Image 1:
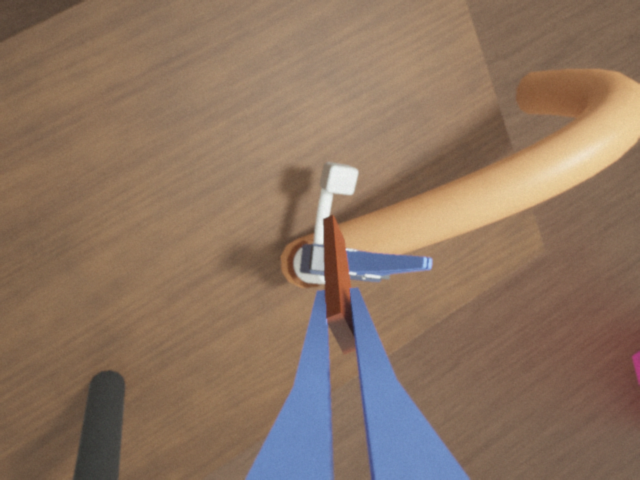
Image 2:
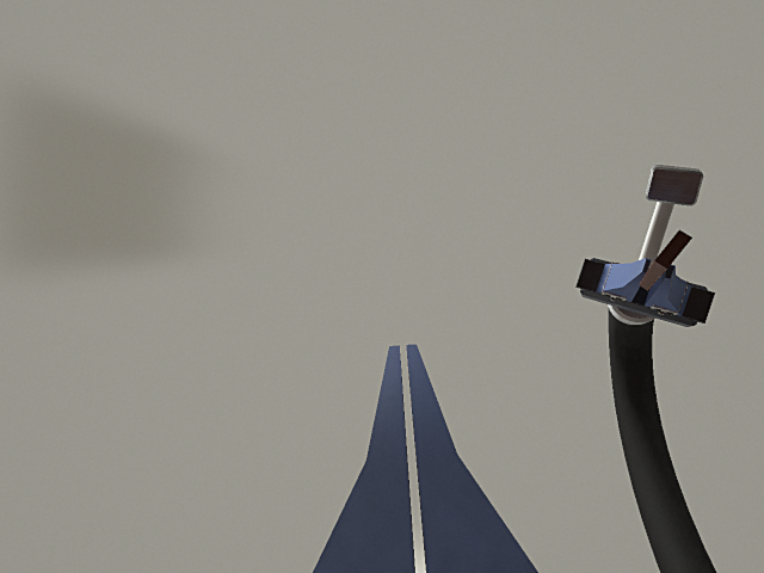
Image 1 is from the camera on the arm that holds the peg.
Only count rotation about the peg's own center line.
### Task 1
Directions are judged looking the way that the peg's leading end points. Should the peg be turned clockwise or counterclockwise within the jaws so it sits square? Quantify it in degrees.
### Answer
clockwise, 19.4°
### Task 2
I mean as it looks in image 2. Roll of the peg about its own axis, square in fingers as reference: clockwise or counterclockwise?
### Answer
clockwise
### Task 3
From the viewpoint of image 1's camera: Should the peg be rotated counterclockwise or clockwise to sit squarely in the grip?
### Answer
clockwise
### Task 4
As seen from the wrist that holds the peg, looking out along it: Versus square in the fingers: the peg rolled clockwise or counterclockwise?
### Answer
counterclockwise
